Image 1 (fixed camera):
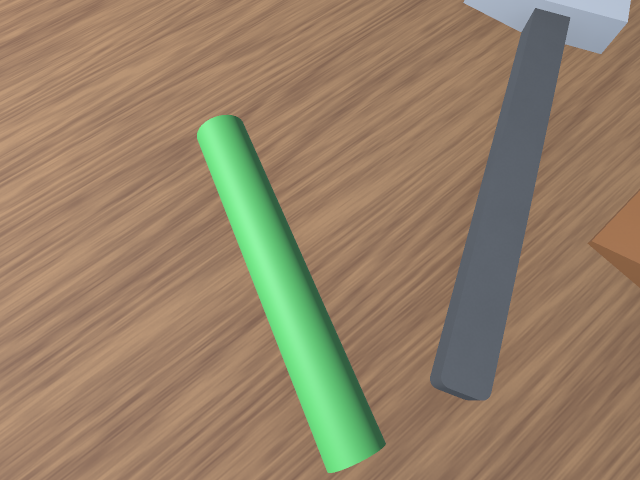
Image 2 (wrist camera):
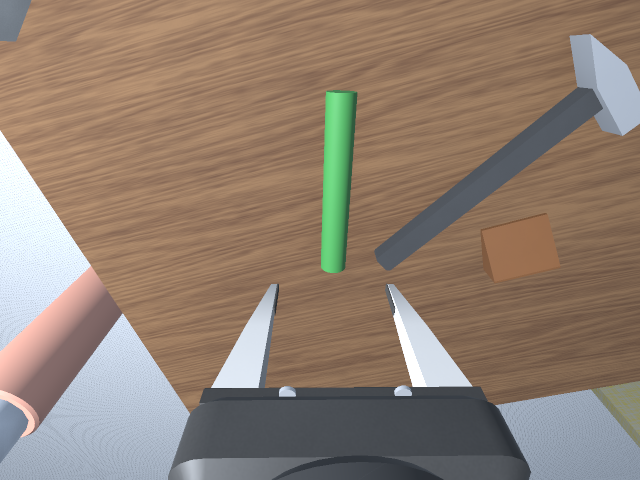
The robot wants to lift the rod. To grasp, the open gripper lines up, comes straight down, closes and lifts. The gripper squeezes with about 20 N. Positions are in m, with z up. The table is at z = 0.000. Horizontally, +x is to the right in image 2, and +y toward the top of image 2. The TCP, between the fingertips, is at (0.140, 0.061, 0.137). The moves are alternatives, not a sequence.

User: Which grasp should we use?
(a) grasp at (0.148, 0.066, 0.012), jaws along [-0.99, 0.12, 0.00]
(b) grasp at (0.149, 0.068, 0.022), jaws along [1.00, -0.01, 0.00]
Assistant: (a)

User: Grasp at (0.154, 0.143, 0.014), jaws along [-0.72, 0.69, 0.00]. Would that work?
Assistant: No
